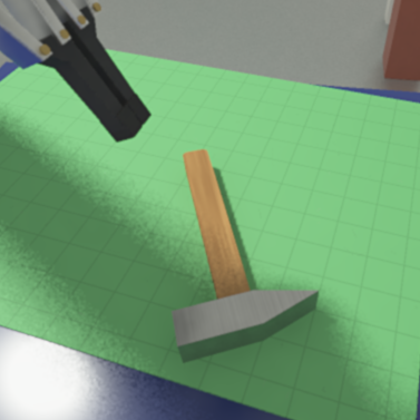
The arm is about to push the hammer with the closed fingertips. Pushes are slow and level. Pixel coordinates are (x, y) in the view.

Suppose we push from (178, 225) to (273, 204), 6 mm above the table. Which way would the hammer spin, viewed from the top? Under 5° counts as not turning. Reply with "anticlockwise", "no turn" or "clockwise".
clockwise
